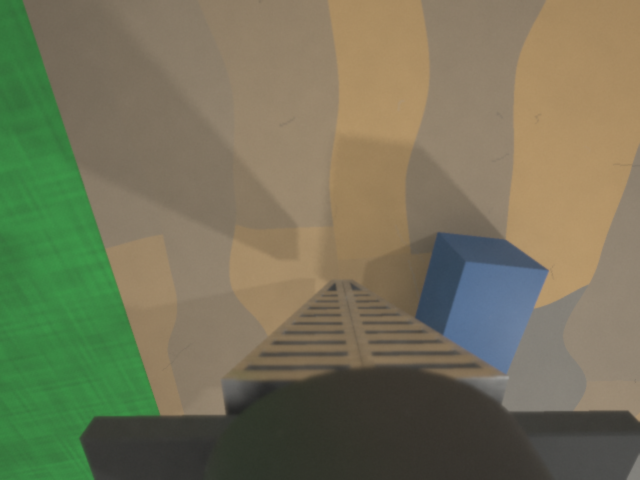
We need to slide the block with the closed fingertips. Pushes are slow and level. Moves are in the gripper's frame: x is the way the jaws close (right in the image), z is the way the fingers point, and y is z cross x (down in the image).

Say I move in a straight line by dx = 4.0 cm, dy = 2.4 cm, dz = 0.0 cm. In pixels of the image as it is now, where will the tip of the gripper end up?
[435, 344]

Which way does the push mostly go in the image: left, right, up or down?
right

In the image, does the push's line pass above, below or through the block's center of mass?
Below it

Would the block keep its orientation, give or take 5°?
No.
